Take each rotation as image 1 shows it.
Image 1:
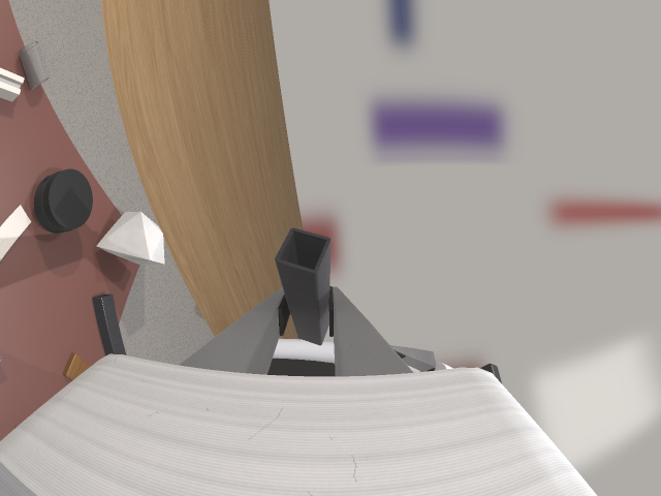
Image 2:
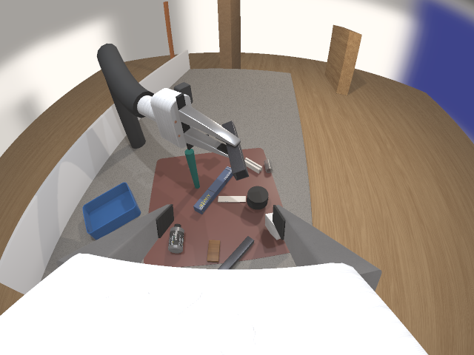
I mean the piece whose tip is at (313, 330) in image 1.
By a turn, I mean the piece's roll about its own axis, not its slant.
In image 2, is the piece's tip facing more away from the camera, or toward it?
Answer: toward
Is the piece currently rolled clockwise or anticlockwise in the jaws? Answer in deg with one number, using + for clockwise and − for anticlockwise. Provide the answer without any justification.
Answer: 19
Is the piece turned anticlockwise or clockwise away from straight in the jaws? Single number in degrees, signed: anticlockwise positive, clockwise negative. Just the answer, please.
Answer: -19
